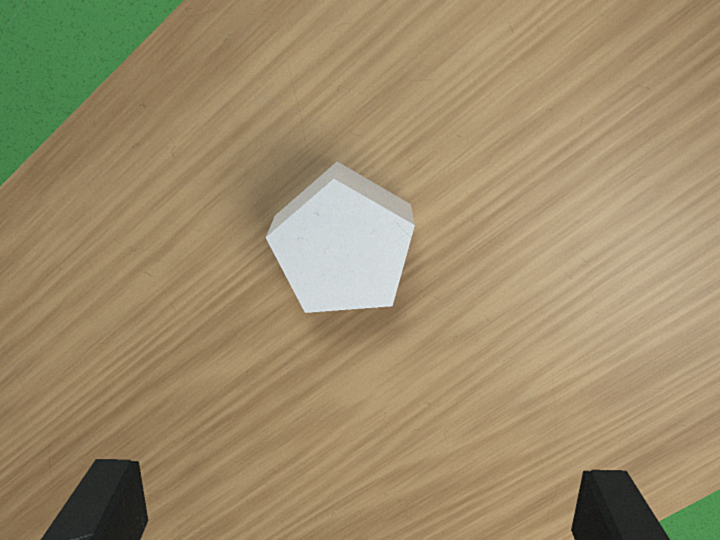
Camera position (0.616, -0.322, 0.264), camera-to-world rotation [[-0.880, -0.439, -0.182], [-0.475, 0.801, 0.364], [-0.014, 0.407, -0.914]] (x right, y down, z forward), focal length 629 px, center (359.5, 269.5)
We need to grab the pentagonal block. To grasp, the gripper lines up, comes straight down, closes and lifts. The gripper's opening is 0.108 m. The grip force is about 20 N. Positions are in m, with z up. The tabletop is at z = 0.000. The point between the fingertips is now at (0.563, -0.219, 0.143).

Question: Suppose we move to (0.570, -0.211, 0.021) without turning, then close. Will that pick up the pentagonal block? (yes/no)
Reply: yes

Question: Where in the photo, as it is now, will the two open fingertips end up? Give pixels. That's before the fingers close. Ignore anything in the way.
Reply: (214, 291) and (465, 296)

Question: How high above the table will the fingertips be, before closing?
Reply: 0.021 m

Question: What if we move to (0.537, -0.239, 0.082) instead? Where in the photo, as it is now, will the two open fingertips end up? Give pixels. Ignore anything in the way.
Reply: (298, 347) and (621, 354)

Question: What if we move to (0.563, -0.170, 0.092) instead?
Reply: (142, 479) and (448, 486)

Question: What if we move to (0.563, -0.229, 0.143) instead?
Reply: (157, 465) and (599, 474)

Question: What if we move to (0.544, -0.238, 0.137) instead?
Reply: (247, 451) and (673, 461)

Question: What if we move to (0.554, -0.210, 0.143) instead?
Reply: (165, 527) and (584, 536)

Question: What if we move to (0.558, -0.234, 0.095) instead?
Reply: (226, 354) and (572, 361)
